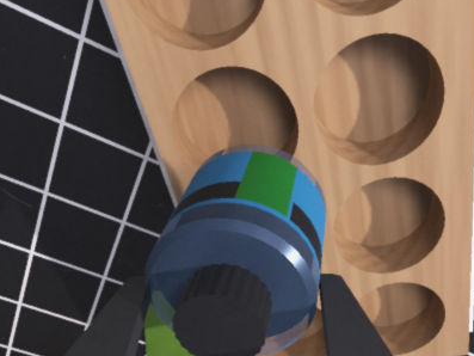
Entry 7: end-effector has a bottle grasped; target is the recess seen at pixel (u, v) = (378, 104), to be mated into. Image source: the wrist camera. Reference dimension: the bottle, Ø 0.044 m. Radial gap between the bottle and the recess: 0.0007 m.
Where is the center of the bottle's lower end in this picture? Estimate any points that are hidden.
(257, 208)
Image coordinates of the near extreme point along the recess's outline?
(371, 34)
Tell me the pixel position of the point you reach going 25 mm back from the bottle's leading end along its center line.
(243, 251)
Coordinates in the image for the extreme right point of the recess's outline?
(444, 90)
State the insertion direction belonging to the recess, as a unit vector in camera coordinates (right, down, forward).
[-0.01, -0.63, 0.78]
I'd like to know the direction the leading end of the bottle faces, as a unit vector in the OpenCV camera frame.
[0.12, -0.62, 0.78]
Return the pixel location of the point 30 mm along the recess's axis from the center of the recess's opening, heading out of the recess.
(393, 138)
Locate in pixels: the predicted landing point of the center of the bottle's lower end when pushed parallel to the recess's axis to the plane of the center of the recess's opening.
(259, 159)
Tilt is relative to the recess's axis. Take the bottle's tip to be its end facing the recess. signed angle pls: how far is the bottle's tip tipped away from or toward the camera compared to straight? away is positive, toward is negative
+2°
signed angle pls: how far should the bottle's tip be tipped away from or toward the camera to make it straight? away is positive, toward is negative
-2°
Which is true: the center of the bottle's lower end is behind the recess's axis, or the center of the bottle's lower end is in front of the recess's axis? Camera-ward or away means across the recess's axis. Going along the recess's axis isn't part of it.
behind
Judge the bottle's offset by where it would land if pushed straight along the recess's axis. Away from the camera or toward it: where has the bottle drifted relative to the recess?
Away from it
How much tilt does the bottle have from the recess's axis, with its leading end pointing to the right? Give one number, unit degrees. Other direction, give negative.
7
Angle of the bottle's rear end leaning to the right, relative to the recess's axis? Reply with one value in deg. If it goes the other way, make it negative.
-7
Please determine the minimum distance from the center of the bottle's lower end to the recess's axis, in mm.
46.5 mm
